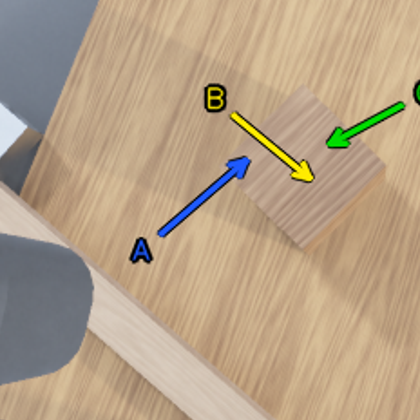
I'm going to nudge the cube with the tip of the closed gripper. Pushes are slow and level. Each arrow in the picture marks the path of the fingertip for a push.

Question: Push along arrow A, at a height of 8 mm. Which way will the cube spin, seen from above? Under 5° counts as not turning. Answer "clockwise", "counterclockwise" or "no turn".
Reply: clockwise
